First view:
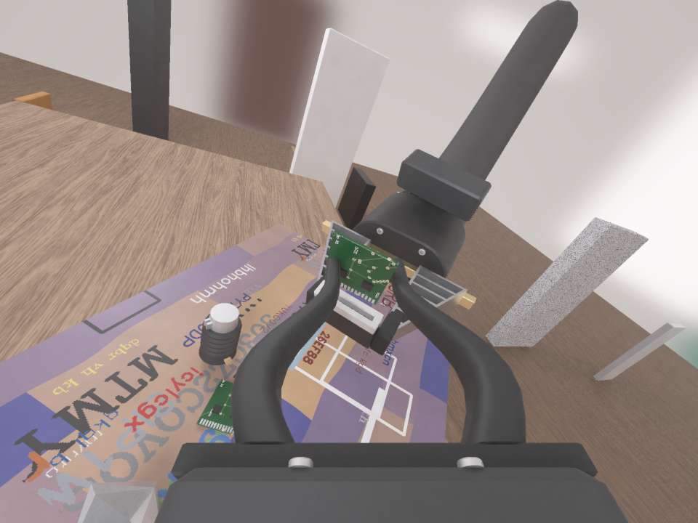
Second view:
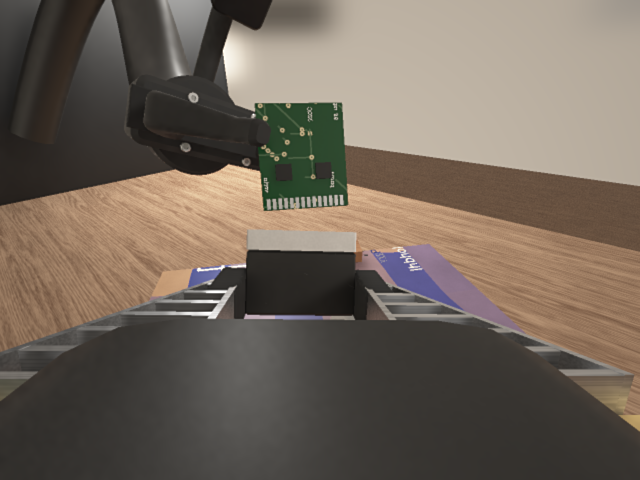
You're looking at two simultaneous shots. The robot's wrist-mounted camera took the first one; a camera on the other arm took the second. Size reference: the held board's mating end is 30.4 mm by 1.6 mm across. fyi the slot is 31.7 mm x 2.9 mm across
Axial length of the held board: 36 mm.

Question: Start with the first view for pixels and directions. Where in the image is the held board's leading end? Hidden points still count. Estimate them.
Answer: (350, 290)
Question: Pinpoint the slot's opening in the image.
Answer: (348, 303)
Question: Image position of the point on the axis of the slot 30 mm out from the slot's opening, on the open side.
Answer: (352, 271)
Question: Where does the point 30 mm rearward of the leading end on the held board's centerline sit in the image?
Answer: (362, 255)
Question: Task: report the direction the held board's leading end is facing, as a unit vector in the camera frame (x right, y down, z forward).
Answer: [-0.18, 0.58, 0.79]
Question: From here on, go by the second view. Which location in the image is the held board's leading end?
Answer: (306, 208)
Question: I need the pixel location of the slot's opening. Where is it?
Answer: (302, 230)
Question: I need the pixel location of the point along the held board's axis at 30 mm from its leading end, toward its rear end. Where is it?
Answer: (300, 122)
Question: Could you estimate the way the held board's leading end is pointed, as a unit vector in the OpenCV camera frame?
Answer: [0.07, 0.99, 0.08]
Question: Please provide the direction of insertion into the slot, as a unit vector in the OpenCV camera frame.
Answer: [-0.03, 1.00, 0.02]
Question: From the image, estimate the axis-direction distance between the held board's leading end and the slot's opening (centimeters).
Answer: 0.80 cm
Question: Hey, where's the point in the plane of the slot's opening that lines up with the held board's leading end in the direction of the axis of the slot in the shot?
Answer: (306, 230)
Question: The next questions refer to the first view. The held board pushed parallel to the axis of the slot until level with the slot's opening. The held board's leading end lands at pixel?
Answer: (349, 297)
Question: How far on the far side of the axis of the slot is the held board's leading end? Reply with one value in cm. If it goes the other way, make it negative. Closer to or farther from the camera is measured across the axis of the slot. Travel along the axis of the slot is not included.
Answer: 0.33
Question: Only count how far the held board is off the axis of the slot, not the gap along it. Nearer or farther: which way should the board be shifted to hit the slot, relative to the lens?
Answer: Nearer
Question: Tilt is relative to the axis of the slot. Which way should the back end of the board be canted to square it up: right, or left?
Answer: It should be canted left.
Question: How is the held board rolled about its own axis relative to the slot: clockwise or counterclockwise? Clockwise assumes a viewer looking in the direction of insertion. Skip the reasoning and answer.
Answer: Counterclockwise
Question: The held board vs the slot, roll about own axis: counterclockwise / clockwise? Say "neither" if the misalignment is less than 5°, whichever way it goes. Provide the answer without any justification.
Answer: Counterclockwise
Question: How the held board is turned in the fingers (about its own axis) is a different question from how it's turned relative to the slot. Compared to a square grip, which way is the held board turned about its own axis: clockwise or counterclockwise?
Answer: Clockwise
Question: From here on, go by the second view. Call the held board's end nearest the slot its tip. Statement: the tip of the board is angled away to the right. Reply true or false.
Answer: true
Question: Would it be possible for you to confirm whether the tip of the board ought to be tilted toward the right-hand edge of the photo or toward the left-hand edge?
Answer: It ought to be tilted toward the left-hand edge.
